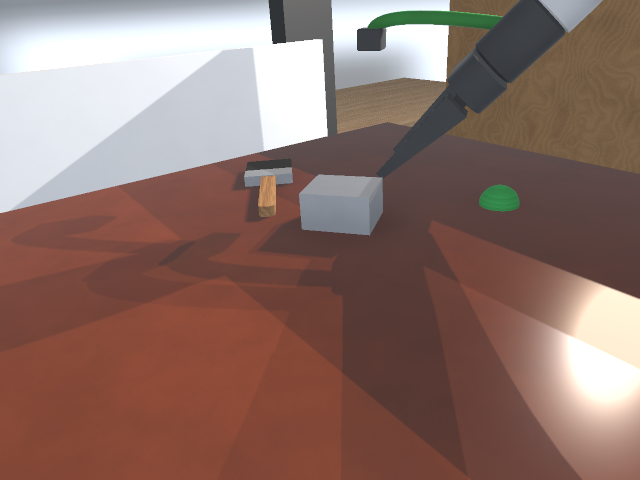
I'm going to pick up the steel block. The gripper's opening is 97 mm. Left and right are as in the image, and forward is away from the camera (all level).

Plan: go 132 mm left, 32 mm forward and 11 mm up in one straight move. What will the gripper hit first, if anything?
Nothing
